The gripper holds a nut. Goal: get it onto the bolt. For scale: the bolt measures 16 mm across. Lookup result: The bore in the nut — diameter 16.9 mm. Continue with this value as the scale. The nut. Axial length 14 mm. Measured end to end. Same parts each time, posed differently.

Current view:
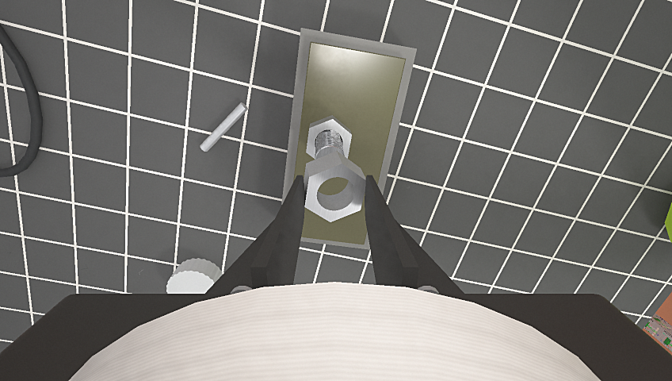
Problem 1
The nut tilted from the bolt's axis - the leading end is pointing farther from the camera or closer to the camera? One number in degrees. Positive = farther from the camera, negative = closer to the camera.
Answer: -9

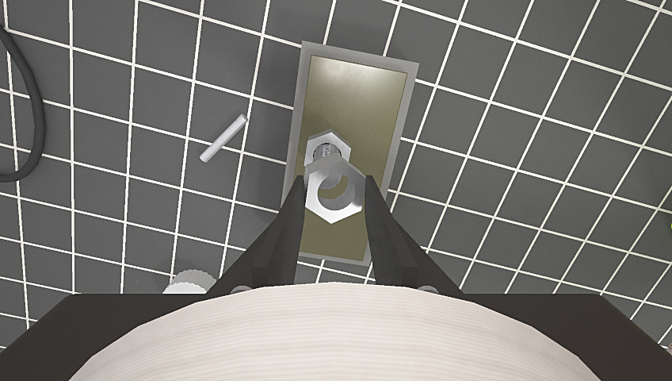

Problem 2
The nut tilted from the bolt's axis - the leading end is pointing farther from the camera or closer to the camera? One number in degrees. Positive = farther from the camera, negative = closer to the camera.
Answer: -1

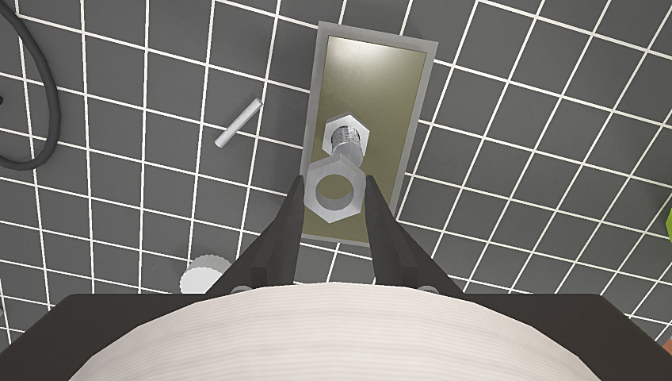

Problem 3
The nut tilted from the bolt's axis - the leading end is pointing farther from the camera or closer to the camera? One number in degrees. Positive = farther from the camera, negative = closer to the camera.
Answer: 2

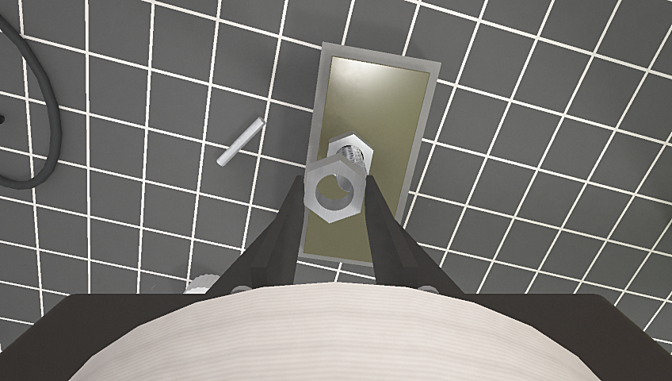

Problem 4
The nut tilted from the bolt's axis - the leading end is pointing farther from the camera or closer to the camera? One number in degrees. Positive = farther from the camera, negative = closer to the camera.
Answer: 0

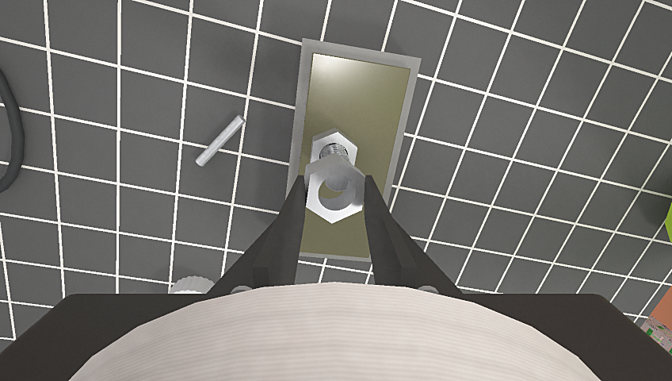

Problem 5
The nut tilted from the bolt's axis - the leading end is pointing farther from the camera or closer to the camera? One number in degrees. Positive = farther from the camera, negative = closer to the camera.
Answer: -2

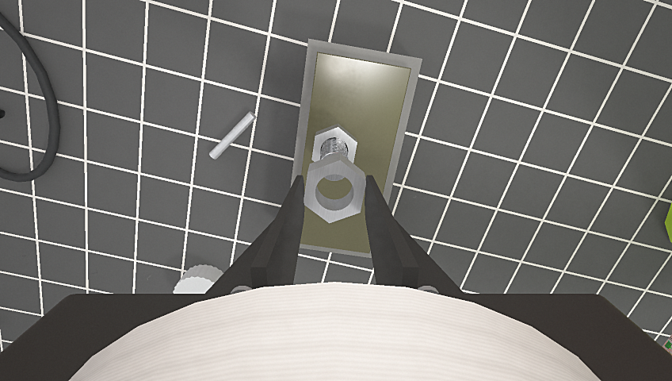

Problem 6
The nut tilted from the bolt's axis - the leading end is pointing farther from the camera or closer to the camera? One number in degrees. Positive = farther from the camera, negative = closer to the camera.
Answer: 0

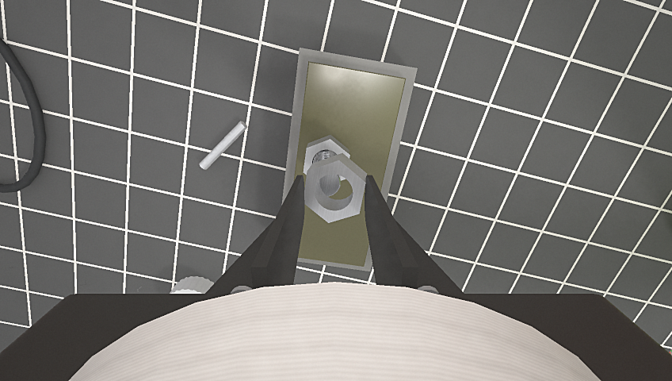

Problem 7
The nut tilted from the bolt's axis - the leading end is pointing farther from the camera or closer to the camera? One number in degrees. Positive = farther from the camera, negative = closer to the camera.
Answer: 0

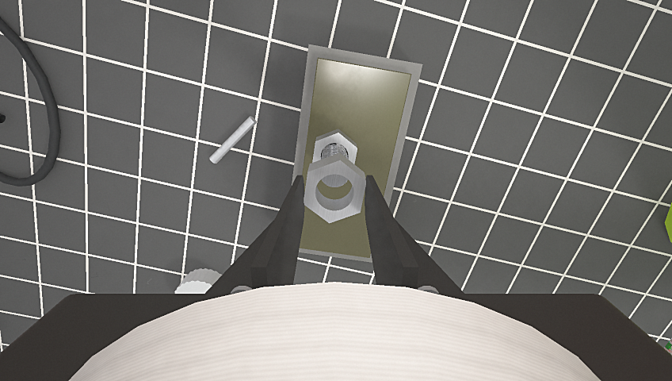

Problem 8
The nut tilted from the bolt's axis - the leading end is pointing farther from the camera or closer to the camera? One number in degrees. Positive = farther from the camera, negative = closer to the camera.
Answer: 0
